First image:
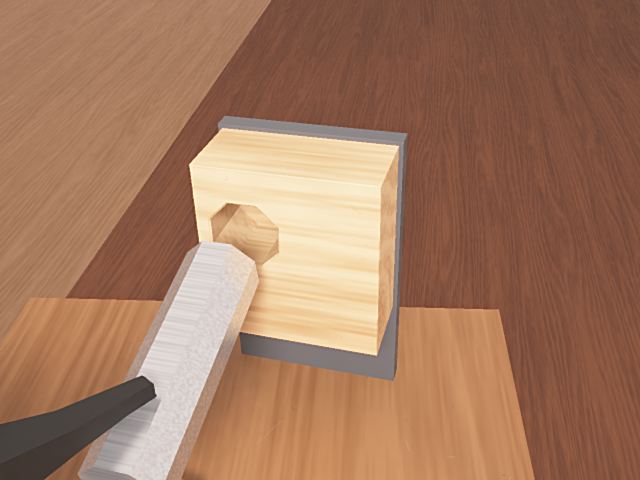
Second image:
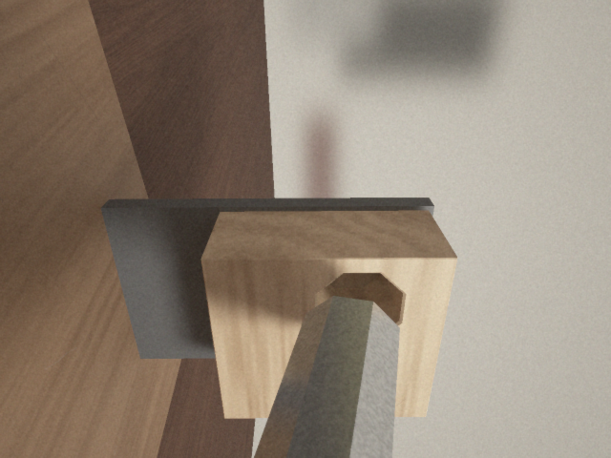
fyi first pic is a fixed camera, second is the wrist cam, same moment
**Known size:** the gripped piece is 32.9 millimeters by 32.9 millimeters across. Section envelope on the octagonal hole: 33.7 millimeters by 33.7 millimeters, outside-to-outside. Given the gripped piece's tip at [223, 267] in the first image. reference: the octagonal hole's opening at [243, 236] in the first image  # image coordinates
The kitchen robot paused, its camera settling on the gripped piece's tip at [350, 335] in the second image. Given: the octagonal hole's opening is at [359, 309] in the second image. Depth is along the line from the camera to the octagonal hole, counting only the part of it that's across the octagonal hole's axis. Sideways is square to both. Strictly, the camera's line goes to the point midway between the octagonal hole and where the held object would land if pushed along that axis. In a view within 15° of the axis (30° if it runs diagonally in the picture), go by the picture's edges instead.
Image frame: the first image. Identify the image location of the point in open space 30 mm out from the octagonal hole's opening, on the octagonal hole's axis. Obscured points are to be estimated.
[220, 272]
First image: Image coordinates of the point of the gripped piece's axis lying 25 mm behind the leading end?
[204, 309]
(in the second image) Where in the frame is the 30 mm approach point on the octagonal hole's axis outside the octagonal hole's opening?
[370, 366]
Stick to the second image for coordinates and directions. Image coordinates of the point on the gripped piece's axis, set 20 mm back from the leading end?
[341, 378]
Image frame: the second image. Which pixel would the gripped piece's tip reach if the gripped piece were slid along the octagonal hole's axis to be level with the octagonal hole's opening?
[346, 302]
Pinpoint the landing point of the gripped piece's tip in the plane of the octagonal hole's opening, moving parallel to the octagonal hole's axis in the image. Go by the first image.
[237, 245]
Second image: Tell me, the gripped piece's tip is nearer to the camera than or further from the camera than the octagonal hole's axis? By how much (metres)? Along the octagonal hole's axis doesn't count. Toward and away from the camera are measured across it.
0.0045 m nearer
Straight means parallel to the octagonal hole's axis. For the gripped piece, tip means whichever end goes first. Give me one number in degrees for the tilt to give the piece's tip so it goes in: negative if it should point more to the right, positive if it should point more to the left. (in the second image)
+14°
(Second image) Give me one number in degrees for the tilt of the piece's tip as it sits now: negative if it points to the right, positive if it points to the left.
-14°
